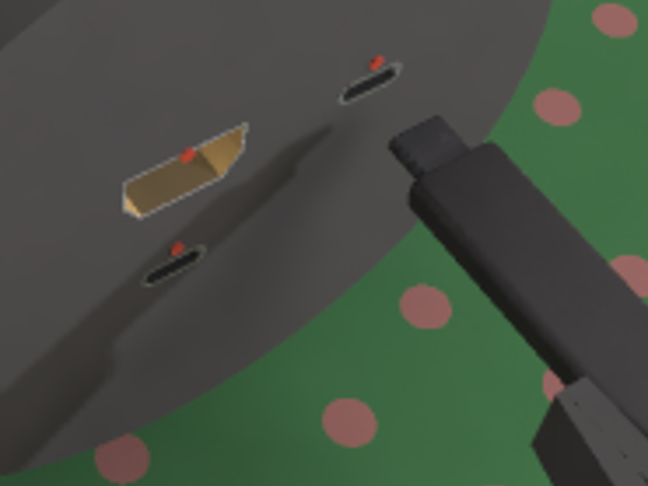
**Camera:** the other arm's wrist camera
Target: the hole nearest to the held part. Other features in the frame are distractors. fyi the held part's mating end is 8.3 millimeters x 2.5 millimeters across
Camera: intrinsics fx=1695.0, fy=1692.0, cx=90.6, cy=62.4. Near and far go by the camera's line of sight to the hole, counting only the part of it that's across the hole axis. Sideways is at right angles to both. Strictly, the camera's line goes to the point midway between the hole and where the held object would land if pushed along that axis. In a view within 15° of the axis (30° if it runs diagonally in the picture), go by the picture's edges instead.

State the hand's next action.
It's lined up and straight, so guide it straight in.
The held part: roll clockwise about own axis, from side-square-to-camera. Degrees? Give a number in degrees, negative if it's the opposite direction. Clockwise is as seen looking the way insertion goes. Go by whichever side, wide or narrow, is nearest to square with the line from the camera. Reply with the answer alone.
+32
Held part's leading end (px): [413, 131]
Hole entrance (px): [370, 83]
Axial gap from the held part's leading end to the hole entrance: 9 mm
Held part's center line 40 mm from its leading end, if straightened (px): [638, 381]
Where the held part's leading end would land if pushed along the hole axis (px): [370, 83]
